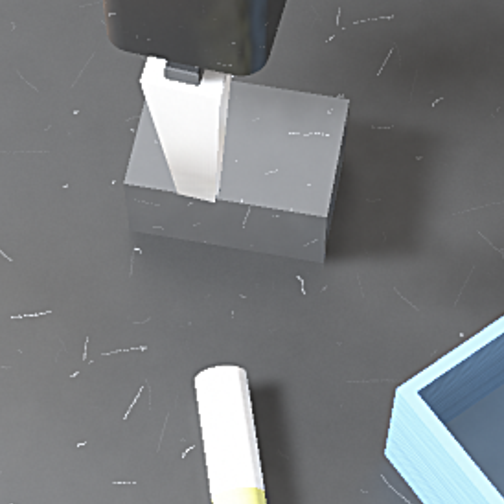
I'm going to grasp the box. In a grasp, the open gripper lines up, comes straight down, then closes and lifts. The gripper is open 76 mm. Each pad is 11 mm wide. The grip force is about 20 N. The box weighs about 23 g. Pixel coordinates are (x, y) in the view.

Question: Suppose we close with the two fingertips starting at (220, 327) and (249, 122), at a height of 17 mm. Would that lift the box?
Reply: No.
